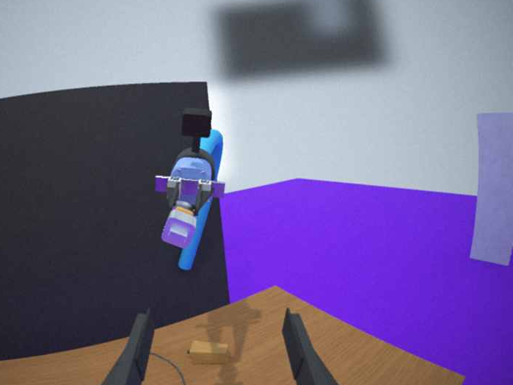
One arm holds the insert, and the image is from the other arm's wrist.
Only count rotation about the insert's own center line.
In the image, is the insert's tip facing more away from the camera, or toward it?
Toward

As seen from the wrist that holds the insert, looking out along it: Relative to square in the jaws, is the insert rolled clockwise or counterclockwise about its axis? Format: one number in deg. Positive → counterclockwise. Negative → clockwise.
17

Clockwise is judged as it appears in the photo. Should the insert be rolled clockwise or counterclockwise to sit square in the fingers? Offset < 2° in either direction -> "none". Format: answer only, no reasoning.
Counterclockwise

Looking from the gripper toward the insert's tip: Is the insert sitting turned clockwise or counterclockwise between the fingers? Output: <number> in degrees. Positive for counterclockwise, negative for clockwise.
17

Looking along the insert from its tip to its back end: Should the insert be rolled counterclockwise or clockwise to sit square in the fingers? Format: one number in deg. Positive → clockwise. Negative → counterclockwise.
-17
